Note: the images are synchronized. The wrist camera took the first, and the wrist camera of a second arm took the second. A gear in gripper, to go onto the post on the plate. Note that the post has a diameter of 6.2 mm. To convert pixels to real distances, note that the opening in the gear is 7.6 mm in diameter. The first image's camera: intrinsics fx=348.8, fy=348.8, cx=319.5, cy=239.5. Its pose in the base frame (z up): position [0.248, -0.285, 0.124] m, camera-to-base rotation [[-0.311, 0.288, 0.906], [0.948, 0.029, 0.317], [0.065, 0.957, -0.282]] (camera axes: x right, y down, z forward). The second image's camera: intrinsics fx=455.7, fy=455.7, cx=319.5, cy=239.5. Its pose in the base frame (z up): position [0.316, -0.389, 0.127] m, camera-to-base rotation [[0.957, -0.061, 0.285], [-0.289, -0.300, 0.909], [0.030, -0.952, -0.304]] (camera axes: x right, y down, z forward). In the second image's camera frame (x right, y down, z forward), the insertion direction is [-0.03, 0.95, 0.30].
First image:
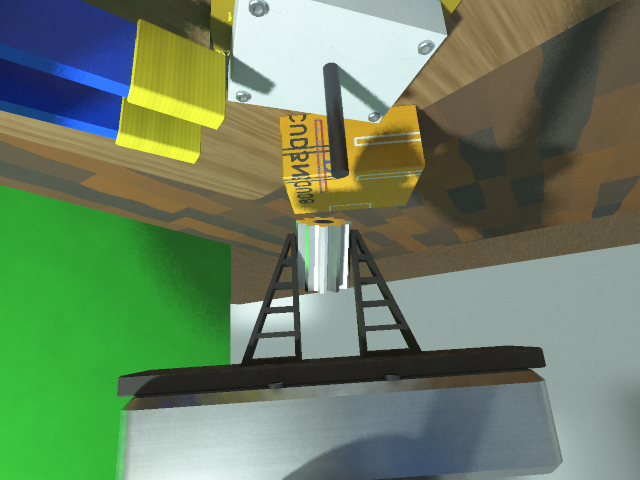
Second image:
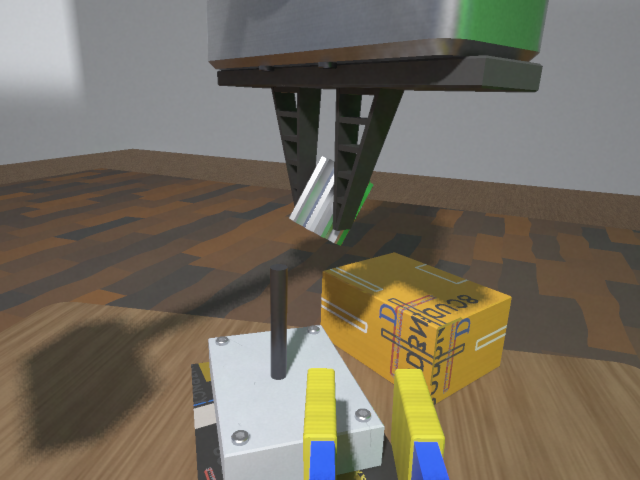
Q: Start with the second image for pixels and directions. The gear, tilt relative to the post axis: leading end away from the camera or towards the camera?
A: towards
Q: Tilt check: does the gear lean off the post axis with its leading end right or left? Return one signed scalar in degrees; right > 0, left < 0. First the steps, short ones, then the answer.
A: Leading end at (315, 231)
10 mm back along its center line: (328, 206)
If it were straight, that would be at (315, 203)
The difference has a component of 13.3 px right
At about 2.91 px/mm, that's 13.3 / 2.91 = 4.6 mm
Its rear end leans asin(4.6 / 10) = 27° that way, so its leading end points left
Answer: -27
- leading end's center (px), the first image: (323, 221)
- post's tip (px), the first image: (340, 174)
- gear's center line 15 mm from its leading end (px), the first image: (322, 261)
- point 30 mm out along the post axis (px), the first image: (347, 259)
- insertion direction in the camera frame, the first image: [-0.06, -0.96, 0.28]
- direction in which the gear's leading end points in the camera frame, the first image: [0.02, -0.97, -0.23]
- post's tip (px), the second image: (278, 267)
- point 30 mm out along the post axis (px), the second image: (279, 183)
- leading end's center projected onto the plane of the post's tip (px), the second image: (314, 267)
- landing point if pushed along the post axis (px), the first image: (321, 188)
